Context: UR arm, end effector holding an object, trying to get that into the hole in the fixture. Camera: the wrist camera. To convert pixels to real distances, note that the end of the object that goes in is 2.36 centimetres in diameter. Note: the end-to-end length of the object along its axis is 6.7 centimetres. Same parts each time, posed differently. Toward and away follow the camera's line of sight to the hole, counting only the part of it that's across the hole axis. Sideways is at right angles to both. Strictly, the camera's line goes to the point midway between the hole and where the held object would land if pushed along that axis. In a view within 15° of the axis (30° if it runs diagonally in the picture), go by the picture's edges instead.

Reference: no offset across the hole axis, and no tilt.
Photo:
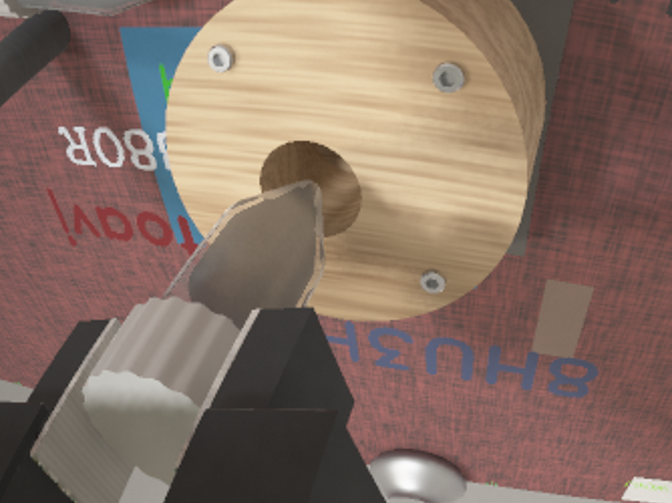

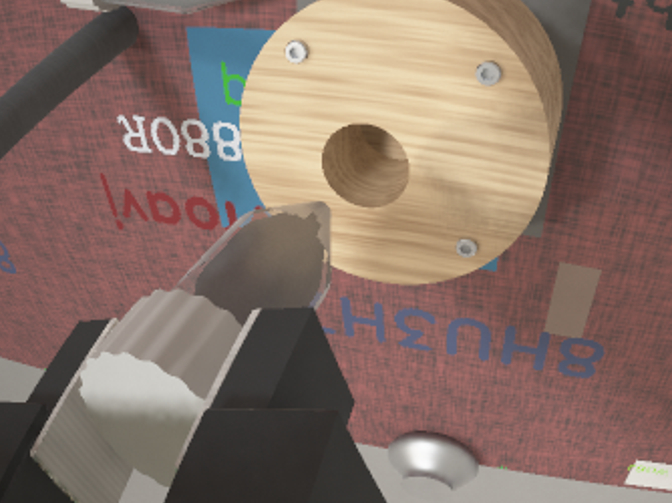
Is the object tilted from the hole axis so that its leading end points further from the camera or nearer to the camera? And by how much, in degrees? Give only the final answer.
Further, 2°

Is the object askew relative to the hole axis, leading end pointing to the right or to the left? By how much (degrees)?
Right, 3°

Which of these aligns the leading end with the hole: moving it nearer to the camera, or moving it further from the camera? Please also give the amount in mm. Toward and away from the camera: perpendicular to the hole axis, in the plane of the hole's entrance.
Further, 2.2 mm

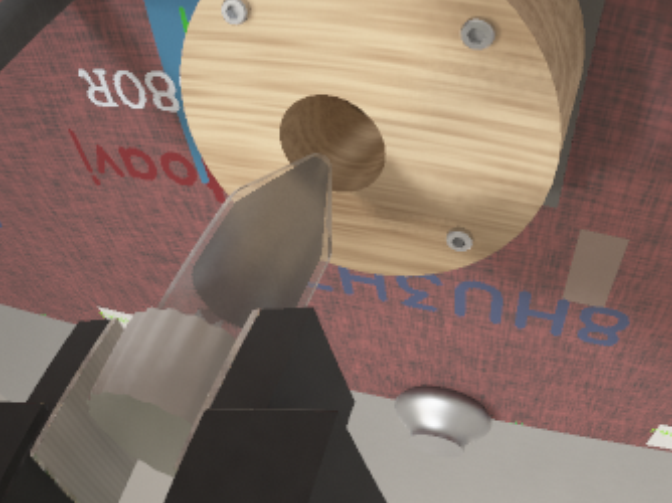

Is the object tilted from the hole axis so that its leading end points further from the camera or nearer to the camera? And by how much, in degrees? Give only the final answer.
Nearer, 1°

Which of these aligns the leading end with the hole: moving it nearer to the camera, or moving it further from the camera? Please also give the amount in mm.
Nearer, 3.8 mm

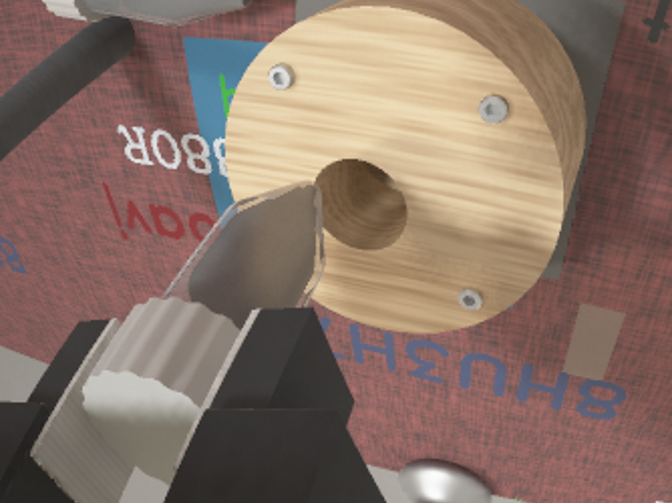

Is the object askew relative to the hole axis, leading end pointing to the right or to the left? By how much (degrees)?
Left, 5°

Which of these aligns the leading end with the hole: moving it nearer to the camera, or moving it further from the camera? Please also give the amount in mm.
Further, 1.6 mm

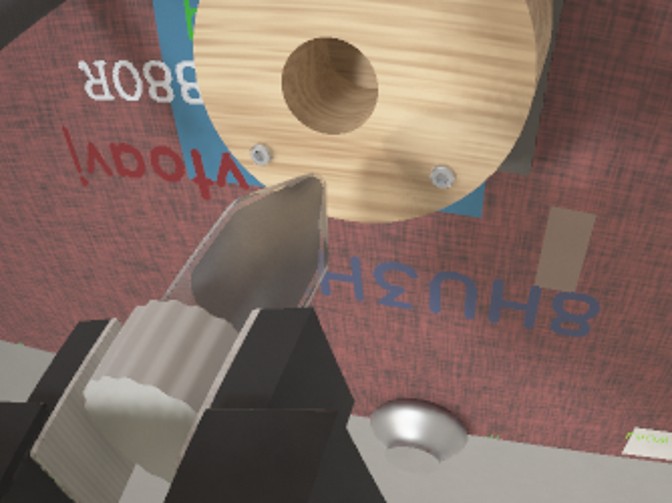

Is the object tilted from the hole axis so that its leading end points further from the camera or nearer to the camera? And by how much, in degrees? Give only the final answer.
Nearer, 3°

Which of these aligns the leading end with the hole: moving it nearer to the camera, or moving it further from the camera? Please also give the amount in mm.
Nearer, 8.2 mm

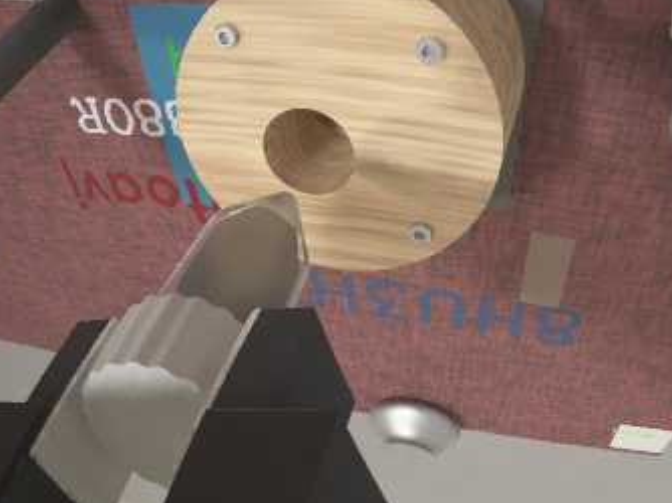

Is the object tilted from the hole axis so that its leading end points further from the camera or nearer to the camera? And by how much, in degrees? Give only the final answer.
Further, 9°

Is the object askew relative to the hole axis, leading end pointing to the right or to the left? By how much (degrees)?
0°

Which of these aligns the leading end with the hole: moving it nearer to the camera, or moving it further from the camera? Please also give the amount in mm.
Nearer, 0.9 mm

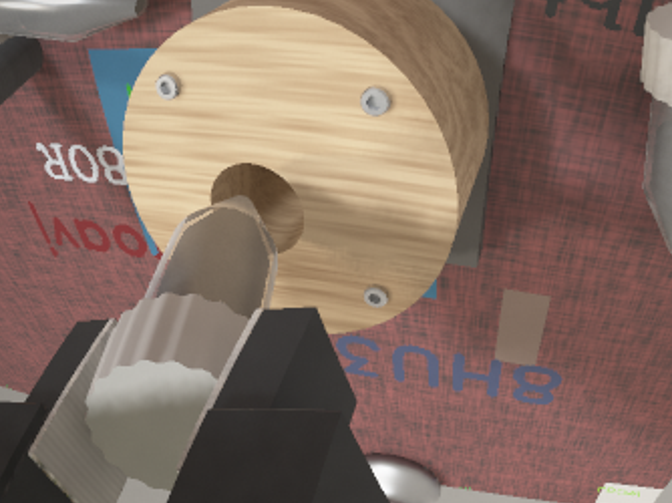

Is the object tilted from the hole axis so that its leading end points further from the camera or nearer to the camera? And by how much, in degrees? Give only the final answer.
Further, 14°

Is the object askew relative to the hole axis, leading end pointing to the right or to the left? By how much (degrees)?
Left, 10°

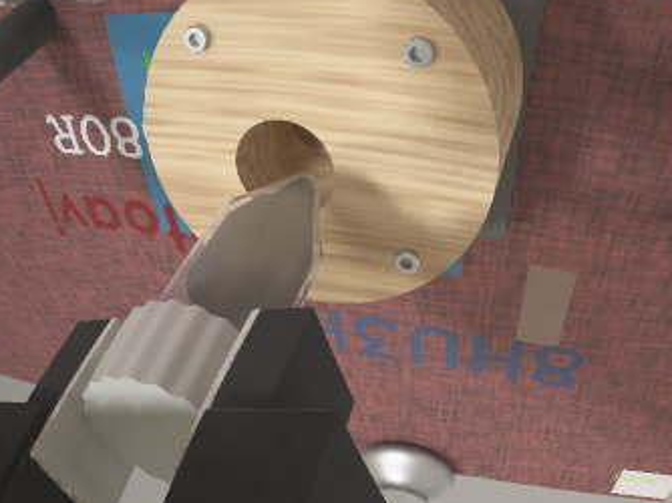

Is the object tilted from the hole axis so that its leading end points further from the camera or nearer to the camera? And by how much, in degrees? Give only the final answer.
Nearer, 1°

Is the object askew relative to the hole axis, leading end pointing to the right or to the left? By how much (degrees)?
Left, 2°
